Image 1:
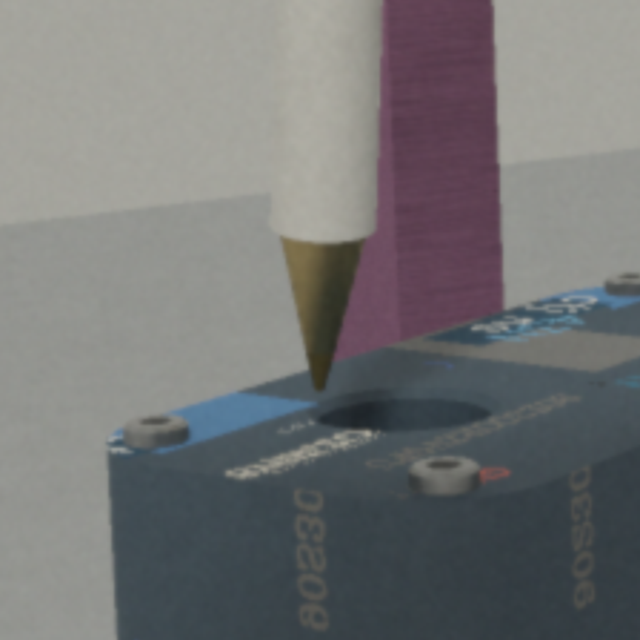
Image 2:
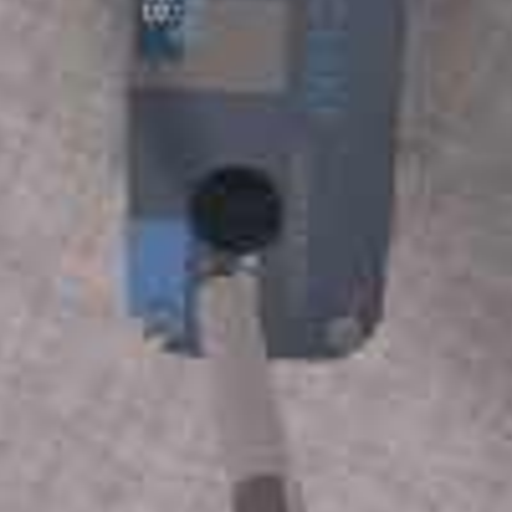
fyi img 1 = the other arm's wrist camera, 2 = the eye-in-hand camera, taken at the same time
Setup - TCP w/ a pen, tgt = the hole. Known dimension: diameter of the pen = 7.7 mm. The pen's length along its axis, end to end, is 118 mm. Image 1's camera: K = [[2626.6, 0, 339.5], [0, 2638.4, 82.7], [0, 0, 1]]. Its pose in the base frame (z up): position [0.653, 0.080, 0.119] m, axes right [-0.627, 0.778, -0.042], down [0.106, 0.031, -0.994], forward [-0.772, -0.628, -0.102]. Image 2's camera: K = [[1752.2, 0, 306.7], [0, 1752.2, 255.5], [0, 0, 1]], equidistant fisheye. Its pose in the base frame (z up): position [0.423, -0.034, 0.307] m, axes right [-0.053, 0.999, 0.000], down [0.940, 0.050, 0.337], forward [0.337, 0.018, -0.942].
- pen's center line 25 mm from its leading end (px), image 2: [232, 343]
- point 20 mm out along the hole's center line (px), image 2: [229, 260]
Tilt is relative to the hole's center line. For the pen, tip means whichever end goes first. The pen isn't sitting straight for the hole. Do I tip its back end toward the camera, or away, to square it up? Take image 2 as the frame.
Toward
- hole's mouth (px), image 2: [235, 212]
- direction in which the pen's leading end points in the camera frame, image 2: [-0.13, -0.40, 0.91]
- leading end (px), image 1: [319, 389]
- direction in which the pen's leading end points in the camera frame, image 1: [-0.02, 0.97, 0.23]
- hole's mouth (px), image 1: [404, 408]
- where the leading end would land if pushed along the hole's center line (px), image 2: [217, 258]
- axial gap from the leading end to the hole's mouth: 2.6 mm
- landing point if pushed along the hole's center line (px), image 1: [320, 424]
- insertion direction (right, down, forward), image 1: [0.04, 0.99, 0.10]
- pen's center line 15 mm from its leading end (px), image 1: [323, 193]
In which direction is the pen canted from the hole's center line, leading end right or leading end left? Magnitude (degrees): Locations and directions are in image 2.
8° left
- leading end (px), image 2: [216, 264]
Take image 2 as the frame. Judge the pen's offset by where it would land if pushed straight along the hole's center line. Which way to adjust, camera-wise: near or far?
Near.
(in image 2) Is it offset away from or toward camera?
Away
